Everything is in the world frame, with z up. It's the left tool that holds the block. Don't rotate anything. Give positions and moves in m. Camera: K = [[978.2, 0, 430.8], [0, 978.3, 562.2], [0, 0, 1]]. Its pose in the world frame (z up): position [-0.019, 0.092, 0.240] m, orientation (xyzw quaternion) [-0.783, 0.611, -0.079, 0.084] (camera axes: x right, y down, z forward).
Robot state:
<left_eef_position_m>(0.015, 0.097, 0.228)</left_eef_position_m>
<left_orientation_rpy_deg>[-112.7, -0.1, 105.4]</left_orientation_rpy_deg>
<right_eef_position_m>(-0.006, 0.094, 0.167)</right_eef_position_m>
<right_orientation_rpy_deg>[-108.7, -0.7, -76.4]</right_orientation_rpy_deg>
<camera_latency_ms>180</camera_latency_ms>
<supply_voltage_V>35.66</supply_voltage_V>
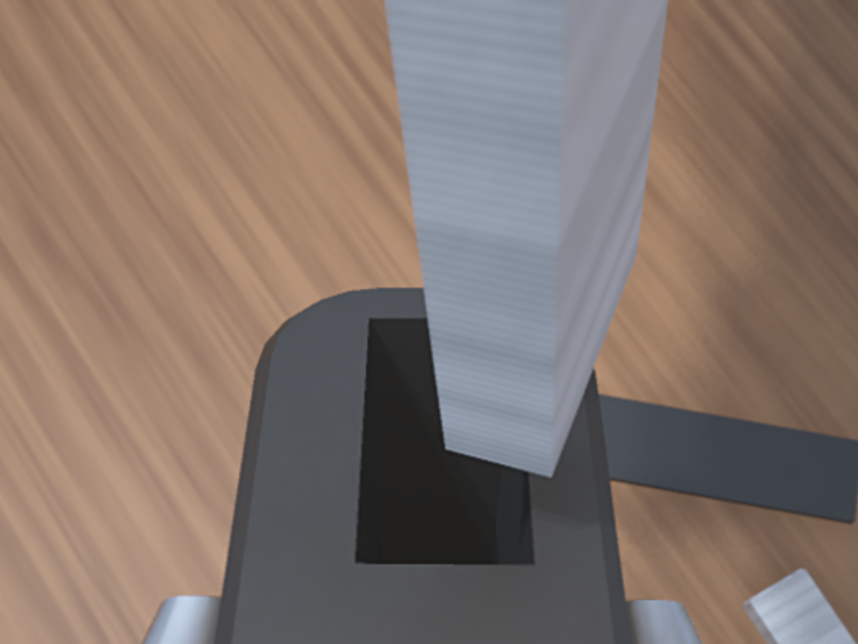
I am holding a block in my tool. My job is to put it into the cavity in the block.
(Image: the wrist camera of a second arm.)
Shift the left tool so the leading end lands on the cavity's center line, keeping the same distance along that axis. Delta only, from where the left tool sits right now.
(-0.001, 0.006, 0.000)
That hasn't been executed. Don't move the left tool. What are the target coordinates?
(0.015, 0.097, 0.228)
